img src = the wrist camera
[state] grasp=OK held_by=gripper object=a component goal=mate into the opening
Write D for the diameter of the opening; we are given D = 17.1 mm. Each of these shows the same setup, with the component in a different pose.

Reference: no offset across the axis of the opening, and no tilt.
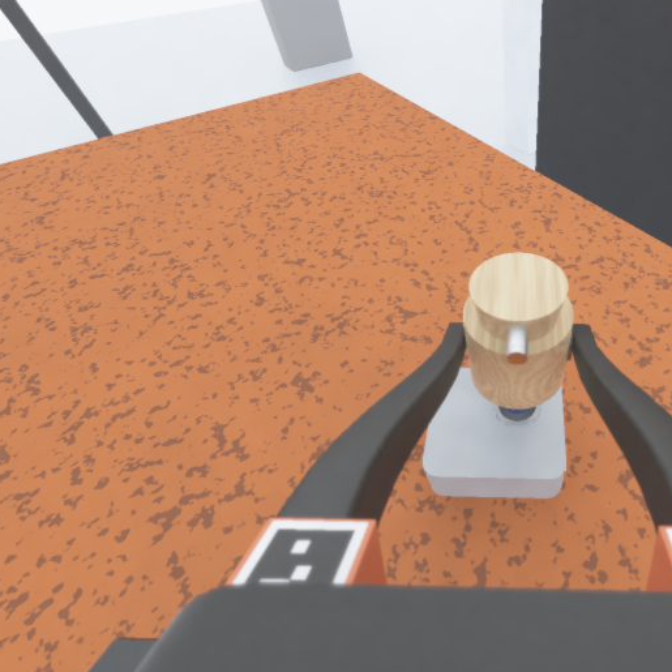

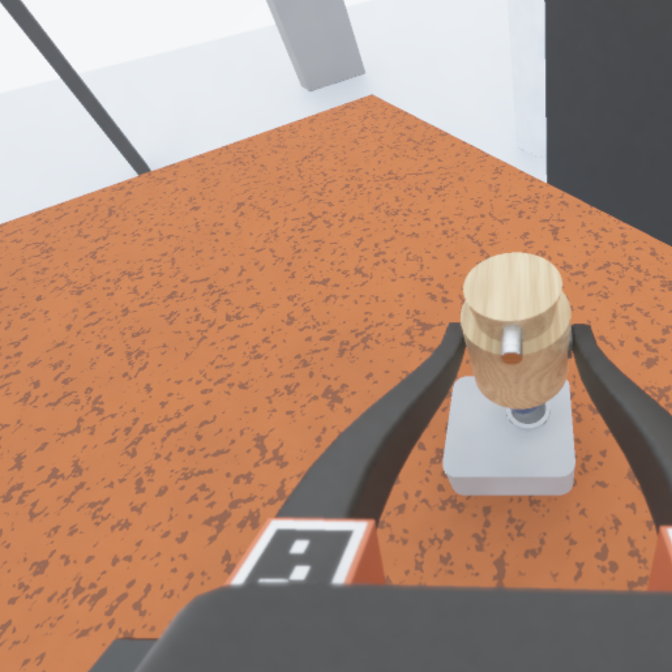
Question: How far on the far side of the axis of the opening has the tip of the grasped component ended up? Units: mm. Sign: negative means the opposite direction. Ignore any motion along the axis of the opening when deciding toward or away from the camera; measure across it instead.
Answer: -6

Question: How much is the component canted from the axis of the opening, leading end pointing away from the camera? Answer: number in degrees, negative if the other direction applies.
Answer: 0

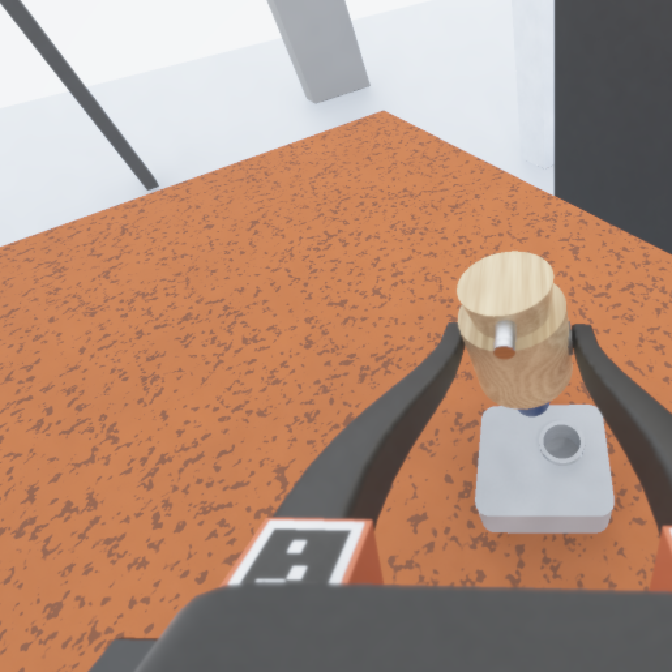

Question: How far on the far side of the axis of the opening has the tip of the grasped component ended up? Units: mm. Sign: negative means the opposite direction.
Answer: 7

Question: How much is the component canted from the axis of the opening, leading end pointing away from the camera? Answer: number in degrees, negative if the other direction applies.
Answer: -1

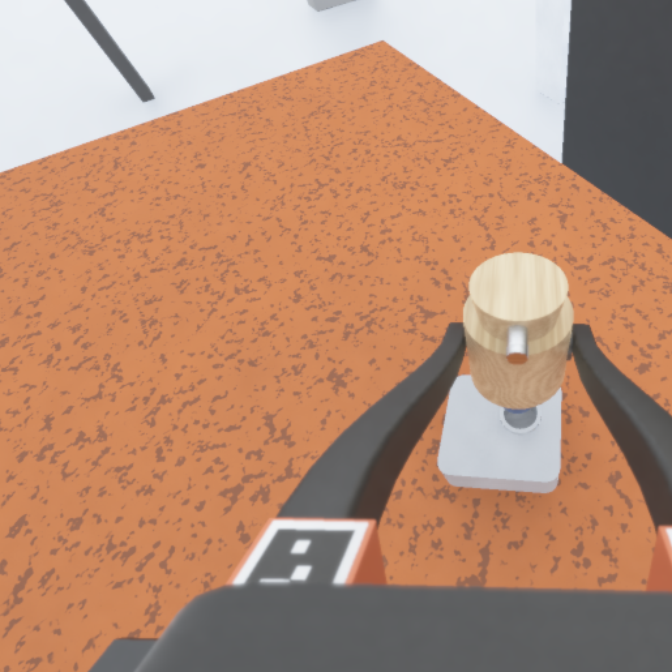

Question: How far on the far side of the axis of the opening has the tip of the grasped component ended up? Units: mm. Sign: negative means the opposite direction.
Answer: -6

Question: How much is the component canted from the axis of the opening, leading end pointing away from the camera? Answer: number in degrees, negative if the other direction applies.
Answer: -7

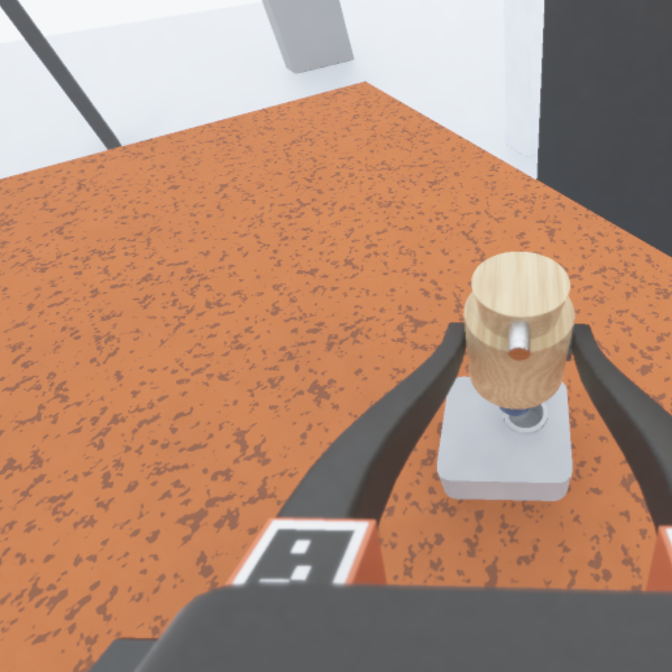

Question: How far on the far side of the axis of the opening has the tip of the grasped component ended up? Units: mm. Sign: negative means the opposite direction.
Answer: -4

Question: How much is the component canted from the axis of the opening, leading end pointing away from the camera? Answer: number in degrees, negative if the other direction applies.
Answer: -2

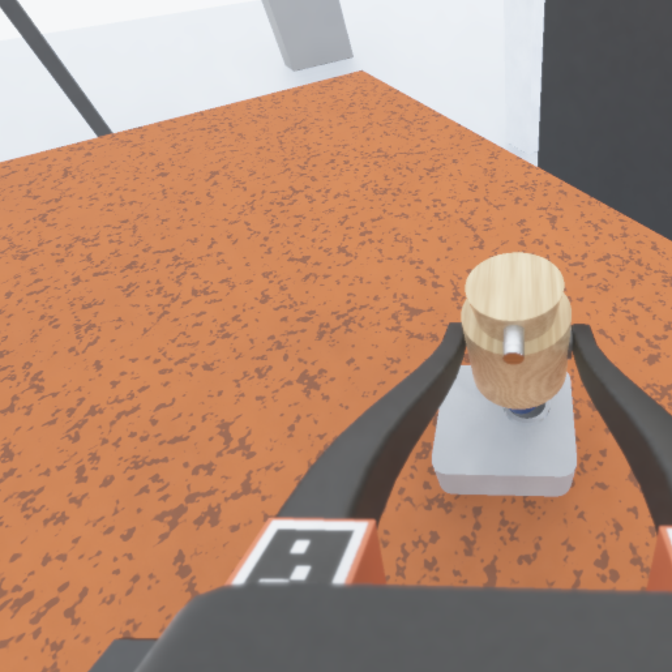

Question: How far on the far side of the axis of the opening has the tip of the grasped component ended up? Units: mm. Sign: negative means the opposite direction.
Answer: 0

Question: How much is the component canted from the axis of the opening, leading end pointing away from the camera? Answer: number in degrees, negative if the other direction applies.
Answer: 0

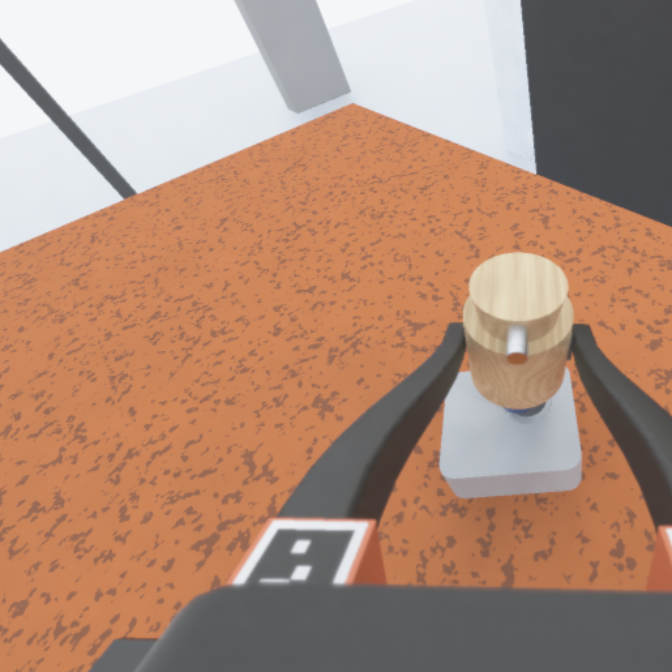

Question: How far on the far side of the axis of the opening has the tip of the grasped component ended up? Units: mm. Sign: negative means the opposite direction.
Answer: -1

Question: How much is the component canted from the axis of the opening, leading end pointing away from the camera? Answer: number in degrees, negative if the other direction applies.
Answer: 2
